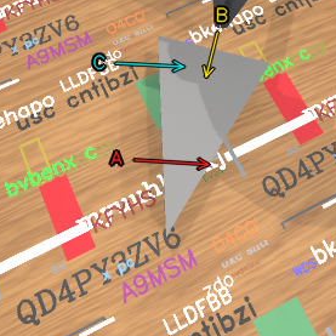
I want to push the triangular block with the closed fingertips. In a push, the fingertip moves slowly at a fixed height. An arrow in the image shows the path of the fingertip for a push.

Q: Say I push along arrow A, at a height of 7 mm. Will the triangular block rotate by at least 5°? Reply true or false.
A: true
